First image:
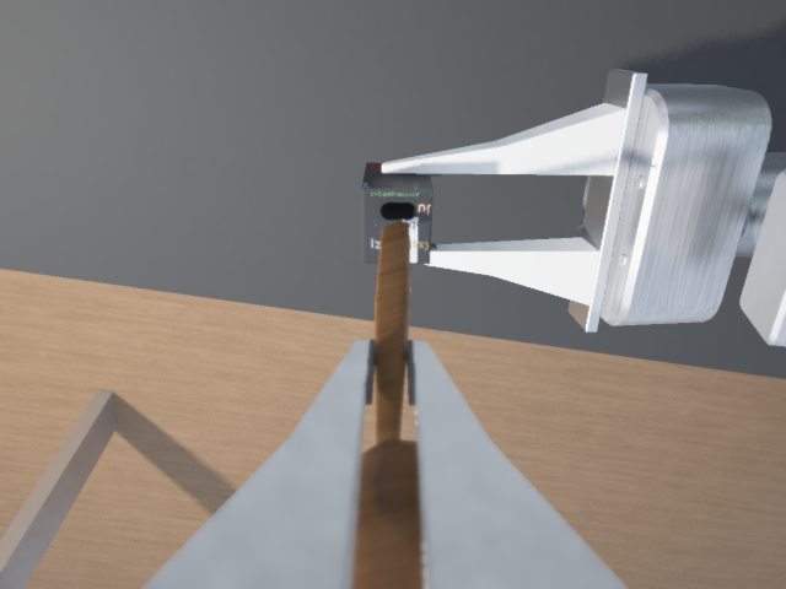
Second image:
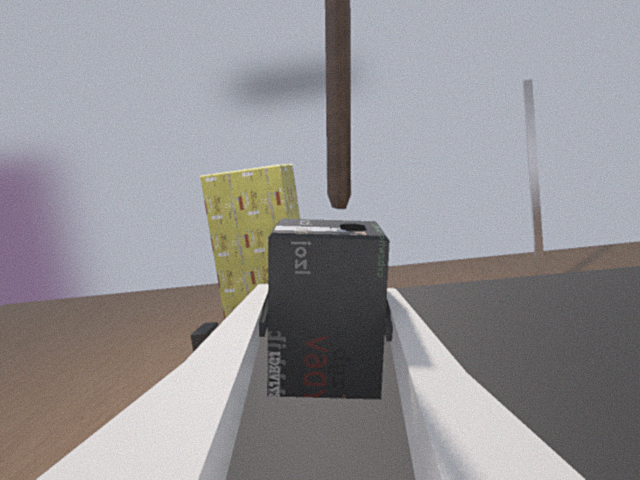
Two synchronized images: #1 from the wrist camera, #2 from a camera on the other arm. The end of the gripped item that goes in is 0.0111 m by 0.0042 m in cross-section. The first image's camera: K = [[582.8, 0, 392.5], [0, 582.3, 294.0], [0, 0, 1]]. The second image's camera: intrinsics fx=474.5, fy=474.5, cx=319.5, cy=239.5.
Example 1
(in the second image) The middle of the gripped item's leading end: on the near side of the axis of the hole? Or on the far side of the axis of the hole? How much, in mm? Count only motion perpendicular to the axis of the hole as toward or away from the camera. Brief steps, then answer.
The second image: leading end at (338, 208), hole at (352, 227)
The first image: leading end at (395, 225), hole at (398, 211)
Let g be the gap along the axis, d the offset away from the second image's camera, and s the offset to the right in the second image
s ≈ -4.2 mm
In the second image it looks 5.2 mm out along the axis: 0.99 g + 0.16 d = 5.2
In the first image it looks -1.2 mm across the axis (right is positive): -1.0 d + 0.08 s = -1.2
Solving: g = 5.1 mm, d = 0.9 mm
Final answer: 0.9 mm to the far side
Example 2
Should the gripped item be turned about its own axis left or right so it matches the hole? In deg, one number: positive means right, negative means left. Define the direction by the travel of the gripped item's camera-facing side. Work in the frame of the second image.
-21
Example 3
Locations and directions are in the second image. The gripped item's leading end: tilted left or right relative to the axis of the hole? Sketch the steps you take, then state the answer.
Leading end at (338, 208)
50 mm back along its center line: (337, 20)
If it were straight, that would be at (345, 19)
The difference has a component of 7.7 px left
At about 3.79 px/mm, that's 7.7 / 3.79 = 2.0 mm
Its rear end leans asin(2.0 / 50) = 2° that way, so its leading end points right
Final answer: right
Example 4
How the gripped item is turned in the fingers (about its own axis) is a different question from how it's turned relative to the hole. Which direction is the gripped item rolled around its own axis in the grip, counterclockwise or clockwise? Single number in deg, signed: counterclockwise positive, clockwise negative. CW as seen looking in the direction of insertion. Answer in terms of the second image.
21
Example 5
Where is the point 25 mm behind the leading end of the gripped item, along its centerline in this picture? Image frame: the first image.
(394, 251)
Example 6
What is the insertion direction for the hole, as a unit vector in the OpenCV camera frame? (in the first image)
[0.00, -0.43, 0.90]
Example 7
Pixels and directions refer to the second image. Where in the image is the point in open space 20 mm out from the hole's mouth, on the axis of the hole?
(355, 155)
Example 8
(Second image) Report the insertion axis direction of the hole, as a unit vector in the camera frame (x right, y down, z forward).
[-0.03, 0.98, 0.19]
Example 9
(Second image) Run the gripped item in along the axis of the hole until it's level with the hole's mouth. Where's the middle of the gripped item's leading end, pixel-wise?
(338, 226)
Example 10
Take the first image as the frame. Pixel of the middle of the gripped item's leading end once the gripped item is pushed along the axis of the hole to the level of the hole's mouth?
(395, 221)
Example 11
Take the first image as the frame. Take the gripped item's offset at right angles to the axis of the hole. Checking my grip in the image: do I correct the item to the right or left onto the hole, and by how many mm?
Right, 1.1 mm
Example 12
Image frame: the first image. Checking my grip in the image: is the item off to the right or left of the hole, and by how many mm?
Left, 1.1 mm
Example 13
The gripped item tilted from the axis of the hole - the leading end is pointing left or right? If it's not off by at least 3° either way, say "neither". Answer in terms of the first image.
neither
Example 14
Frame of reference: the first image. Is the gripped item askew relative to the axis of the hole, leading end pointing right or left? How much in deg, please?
1° right
